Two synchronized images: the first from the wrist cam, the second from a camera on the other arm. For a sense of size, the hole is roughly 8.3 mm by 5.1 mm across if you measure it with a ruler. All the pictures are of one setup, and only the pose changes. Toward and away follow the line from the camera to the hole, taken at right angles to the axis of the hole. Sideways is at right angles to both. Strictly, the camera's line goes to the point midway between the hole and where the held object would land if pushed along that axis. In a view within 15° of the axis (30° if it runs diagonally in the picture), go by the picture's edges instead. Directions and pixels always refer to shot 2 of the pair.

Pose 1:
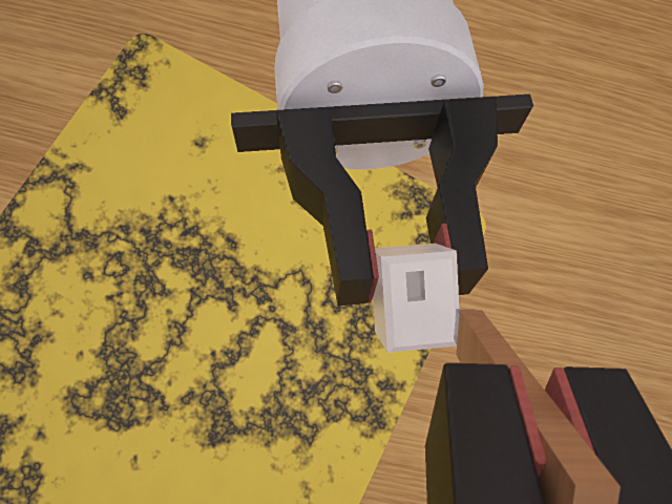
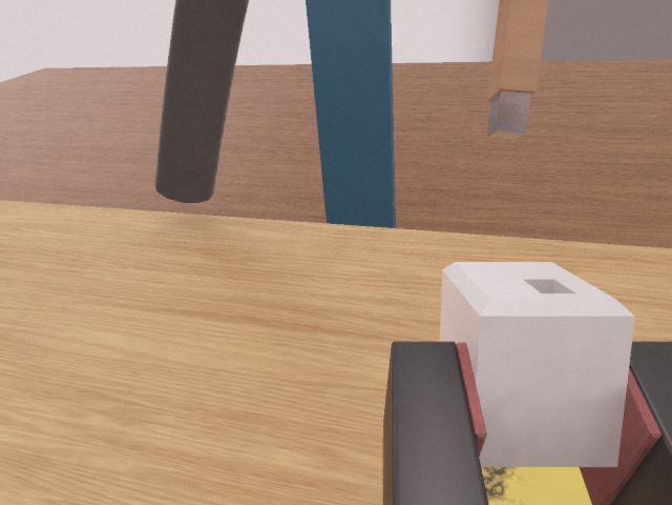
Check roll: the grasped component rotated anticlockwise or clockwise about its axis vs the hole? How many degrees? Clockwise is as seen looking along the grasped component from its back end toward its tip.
5.8° clockwise

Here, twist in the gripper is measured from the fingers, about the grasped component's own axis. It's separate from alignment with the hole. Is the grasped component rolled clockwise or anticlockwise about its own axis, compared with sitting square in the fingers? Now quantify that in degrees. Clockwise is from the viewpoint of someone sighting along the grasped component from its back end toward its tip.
0.0°

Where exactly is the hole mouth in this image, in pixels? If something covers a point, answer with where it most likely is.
(548, 286)

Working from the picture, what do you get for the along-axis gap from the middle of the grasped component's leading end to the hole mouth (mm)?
22

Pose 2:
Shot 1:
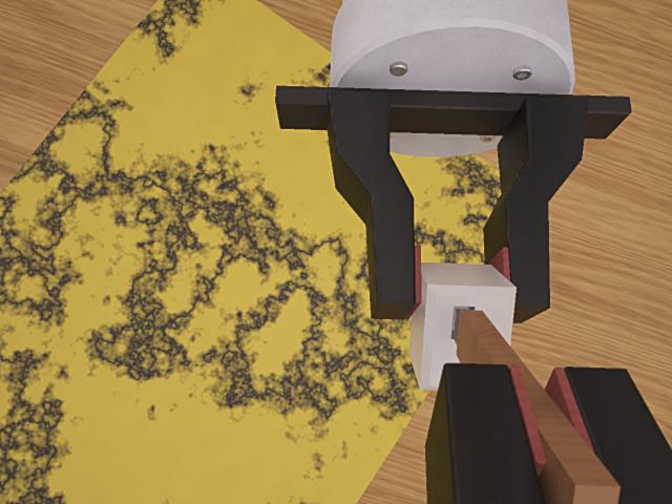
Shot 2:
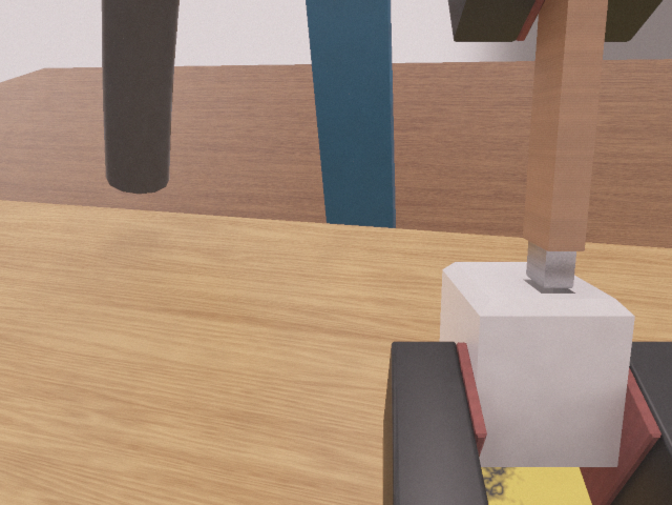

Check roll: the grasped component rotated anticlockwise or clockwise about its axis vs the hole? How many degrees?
0.0°

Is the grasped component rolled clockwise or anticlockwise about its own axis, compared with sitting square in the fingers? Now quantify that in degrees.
0.0°

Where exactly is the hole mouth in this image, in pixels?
(548, 286)

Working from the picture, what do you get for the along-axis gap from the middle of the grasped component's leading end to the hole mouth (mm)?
1

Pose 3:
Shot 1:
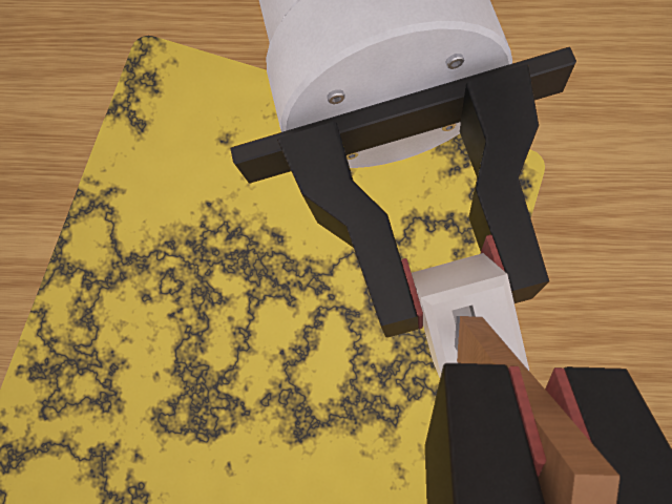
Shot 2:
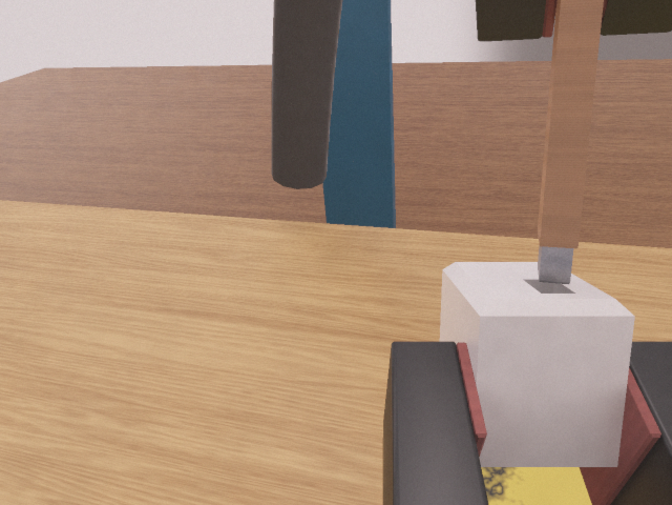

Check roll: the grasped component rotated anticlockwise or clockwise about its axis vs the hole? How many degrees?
17.9° clockwise

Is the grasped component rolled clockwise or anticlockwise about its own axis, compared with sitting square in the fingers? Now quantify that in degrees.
0.0°

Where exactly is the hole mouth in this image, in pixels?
(548, 286)

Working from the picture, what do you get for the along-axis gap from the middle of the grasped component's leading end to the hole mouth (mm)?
1
